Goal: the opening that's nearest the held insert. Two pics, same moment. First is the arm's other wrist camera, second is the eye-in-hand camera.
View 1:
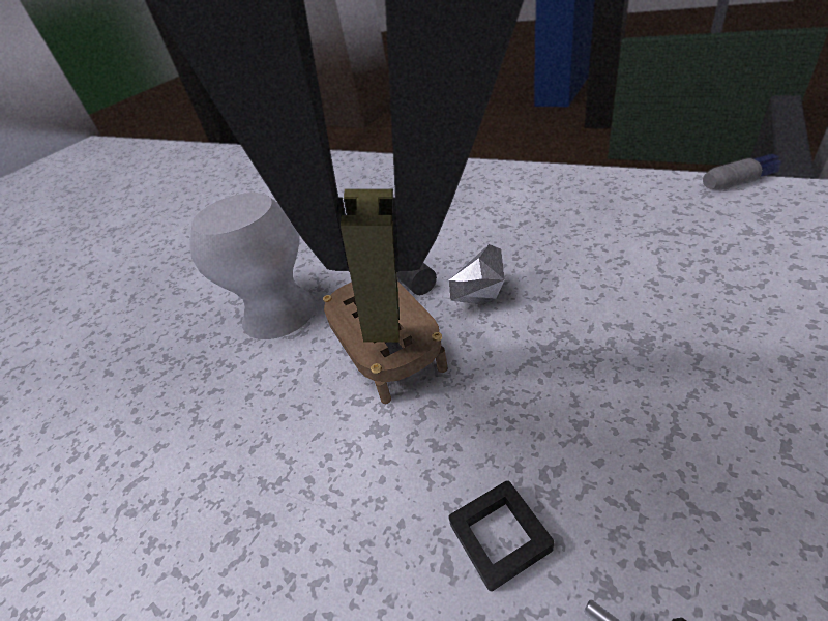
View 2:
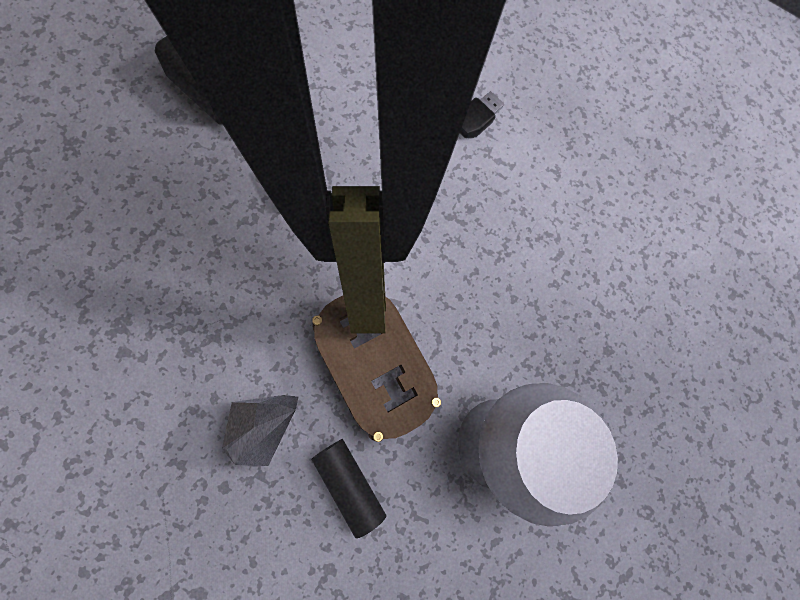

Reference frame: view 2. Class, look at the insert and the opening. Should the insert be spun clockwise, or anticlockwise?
anticlockwise
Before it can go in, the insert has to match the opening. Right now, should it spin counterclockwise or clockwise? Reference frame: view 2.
counterclockwise
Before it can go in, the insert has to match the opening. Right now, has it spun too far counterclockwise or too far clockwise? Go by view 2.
clockwise
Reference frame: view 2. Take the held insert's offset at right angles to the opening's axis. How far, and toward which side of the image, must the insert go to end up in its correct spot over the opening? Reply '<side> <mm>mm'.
left 2.7mm
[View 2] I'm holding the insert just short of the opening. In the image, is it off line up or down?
up
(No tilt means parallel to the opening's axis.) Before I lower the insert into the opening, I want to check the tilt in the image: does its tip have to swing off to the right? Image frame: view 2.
No
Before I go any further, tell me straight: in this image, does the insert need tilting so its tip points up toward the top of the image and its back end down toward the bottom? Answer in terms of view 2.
Yes
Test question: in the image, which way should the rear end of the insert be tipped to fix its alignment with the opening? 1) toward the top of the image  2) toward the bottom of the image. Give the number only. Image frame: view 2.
2
